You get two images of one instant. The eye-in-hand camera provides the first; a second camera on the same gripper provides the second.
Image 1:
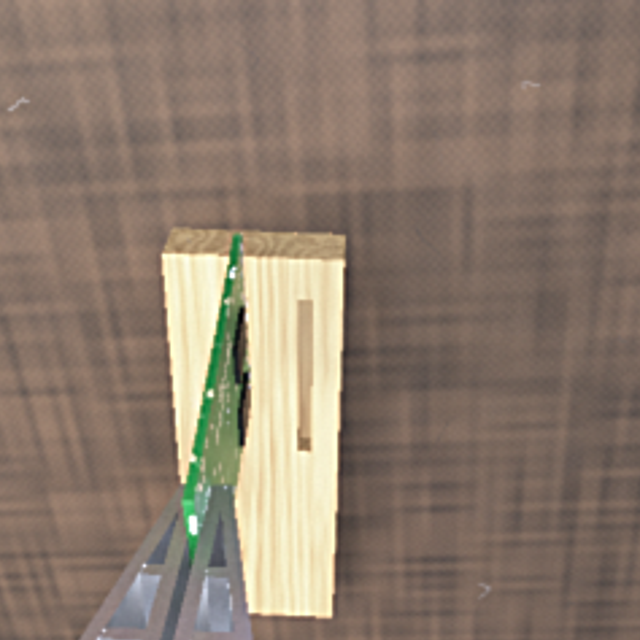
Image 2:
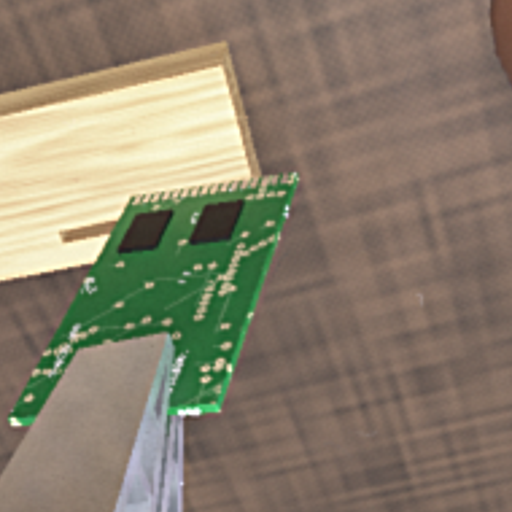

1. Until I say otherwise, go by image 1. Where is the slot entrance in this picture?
(305, 379)
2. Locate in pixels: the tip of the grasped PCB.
(243, 315)
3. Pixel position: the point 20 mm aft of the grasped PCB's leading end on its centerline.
(232, 381)
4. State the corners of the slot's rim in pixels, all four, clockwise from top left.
(298, 299), (313, 299), (311, 451), (297, 451)
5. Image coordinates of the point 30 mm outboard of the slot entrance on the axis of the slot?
(295, 456)
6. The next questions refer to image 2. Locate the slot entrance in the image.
(138, 221)
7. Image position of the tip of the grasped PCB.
(213, 187)
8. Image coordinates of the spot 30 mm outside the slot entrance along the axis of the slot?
(118, 298)
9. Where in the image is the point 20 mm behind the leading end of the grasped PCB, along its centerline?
(188, 242)
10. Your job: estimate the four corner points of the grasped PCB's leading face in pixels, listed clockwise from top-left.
(131, 194), (297, 171), (299, 179), (134, 202)
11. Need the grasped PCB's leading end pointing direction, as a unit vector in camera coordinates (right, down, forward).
[0.21, -0.68, 0.71]
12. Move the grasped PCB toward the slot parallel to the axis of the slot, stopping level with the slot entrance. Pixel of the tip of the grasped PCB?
(218, 154)
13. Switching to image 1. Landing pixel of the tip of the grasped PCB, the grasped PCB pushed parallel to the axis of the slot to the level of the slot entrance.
(251, 283)
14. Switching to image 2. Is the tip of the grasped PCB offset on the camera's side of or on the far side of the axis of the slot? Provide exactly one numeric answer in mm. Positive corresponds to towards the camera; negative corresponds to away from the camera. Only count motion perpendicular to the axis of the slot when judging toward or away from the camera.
19.2
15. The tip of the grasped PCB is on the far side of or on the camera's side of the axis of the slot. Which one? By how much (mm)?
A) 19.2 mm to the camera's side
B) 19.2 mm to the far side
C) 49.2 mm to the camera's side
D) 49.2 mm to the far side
A
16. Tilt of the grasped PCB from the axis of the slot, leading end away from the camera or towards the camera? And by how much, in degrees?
towards, 4°
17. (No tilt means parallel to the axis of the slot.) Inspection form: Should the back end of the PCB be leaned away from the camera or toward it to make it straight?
The back end should be leaned 4° toward the camera.
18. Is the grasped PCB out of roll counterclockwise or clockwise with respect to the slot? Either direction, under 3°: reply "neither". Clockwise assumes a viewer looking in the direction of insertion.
neither
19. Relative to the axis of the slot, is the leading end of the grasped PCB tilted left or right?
right
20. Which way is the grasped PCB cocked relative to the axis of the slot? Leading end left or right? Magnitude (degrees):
right, 8°
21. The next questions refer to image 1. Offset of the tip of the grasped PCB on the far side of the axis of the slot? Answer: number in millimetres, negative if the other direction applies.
-18.5
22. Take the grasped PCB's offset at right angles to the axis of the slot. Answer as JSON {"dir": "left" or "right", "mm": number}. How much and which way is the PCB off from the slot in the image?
{"dir": "left", "mm": 14.4}
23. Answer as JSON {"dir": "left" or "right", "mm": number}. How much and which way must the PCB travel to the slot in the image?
{"dir": "right", "mm": 14.4}
